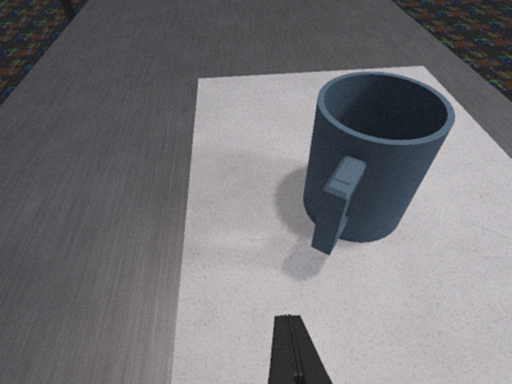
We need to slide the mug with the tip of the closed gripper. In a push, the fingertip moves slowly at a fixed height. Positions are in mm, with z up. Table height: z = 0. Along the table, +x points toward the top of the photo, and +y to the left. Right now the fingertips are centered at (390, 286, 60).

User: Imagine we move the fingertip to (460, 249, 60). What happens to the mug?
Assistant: It slides along with almost no turn.
